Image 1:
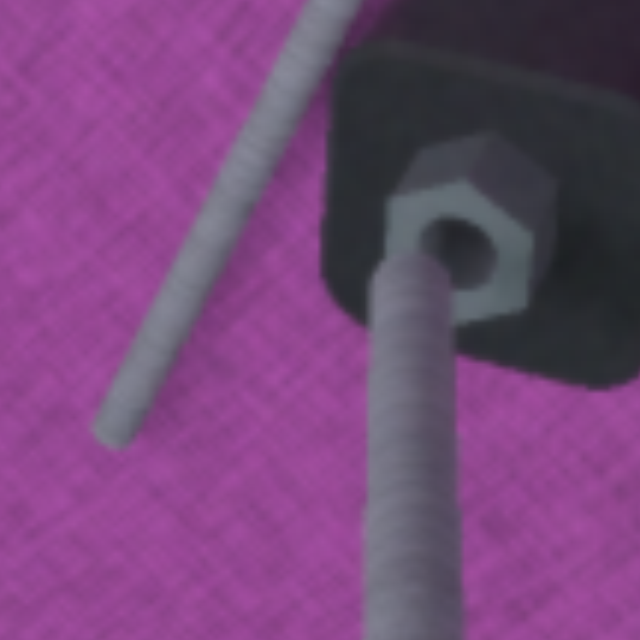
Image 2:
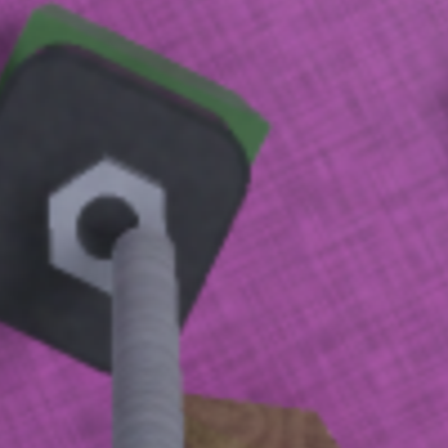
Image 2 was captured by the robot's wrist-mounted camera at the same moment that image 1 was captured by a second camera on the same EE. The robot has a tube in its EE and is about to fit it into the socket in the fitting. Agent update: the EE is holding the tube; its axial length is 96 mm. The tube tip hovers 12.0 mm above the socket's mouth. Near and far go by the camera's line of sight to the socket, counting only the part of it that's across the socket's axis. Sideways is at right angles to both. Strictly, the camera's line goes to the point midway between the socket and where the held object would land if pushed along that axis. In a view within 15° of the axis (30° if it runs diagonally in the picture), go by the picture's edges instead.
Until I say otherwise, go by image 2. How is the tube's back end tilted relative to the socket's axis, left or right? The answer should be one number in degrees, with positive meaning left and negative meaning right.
0

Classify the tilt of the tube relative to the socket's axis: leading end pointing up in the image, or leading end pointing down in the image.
Up

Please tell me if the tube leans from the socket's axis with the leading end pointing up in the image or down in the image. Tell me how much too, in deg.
Up, 21°

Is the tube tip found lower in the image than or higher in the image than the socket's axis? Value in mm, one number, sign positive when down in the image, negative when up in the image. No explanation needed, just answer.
1.5

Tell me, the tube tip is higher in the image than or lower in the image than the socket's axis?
Lower
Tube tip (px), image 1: (411, 289)
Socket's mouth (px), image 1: (457, 253)
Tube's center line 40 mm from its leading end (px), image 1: (413, 563)
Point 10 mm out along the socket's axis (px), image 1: (420, 318)
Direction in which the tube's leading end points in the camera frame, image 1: [-0.02, -0.24, 0.97]
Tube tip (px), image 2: (143, 254)
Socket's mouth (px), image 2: (107, 227)
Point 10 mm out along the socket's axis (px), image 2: (107, 238)
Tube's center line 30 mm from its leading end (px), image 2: (146, 406)
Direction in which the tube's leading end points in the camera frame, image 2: [-0.03, -0.26, 0.96]
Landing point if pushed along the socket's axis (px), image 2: (142, 241)
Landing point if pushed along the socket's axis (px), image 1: (457, 211)

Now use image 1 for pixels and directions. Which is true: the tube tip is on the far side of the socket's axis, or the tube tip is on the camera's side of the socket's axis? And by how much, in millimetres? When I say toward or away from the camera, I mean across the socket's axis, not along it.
Camera's side, 3.8 mm

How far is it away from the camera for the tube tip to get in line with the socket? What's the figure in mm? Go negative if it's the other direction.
3.8

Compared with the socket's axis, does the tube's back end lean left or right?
Right

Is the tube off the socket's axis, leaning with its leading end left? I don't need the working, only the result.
Yes
